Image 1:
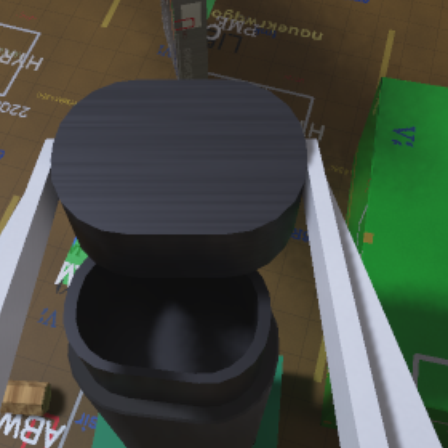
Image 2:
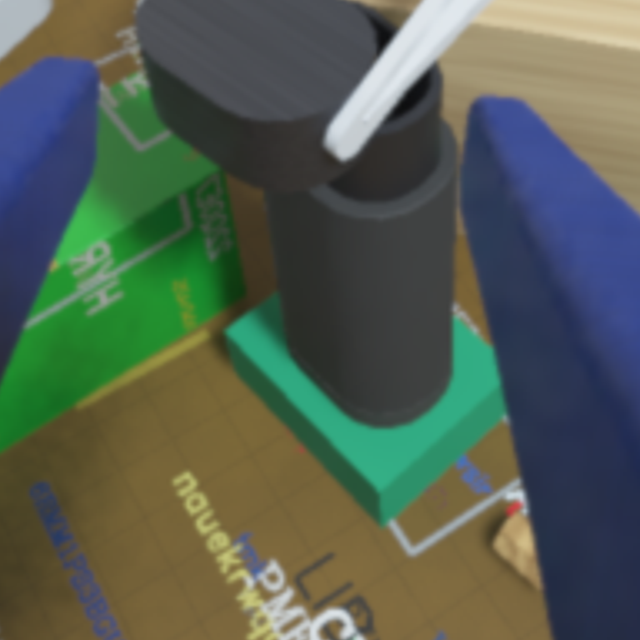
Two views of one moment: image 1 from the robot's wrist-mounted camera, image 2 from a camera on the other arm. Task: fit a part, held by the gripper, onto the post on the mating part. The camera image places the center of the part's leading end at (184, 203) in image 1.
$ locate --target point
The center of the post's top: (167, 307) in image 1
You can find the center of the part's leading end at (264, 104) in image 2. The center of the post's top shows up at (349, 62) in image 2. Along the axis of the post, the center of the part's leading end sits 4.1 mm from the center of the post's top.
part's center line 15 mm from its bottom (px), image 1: (181, 168)
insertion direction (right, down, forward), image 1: [0.00, 0.51, 0.86]
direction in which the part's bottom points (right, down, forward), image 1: [0.00, 0.51, 0.86]
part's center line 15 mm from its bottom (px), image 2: (257, 54)
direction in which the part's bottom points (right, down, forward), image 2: [0.01, 0.69, 0.72]
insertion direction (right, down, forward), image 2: [0.01, 0.69, 0.72]
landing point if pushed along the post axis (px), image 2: (266, 117)
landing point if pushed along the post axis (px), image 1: (184, 211)
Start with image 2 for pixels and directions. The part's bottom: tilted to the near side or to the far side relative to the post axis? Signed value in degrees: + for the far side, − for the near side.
0
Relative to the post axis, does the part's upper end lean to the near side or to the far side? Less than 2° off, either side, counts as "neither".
neither
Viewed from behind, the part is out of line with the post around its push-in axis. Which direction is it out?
Counterclockwise
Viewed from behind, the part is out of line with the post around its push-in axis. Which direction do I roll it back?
Clockwise
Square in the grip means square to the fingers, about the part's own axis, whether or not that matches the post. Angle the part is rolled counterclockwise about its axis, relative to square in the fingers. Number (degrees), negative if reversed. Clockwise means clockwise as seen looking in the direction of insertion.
0
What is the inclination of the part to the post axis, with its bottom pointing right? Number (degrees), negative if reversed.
0
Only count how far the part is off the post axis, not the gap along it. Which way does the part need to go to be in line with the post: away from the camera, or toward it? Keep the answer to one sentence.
It needs to go away from the camera.
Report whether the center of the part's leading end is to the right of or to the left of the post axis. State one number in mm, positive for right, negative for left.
-18.8
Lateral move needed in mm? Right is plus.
18.8 mm
